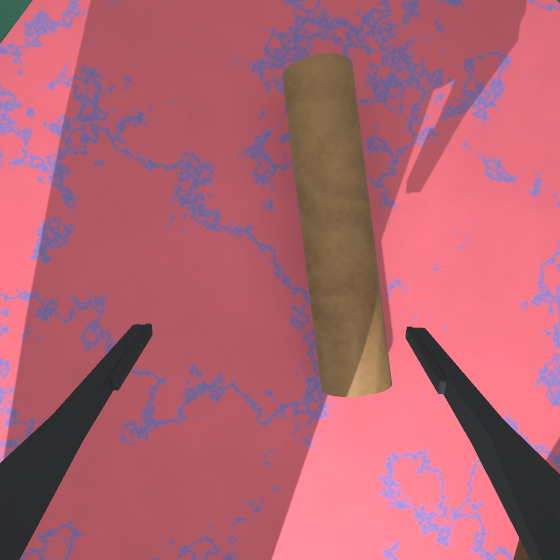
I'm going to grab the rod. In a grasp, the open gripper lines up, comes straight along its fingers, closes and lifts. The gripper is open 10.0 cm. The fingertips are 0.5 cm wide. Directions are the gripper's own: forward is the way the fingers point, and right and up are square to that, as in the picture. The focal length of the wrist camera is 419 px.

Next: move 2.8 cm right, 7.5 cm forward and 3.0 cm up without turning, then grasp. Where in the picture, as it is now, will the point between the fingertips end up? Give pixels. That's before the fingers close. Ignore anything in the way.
(332, 217)

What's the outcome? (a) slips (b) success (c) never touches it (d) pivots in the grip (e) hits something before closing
b

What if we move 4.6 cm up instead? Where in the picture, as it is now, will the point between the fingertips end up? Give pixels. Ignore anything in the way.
(280, 213)

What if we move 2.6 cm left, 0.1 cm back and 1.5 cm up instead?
(211, 296)
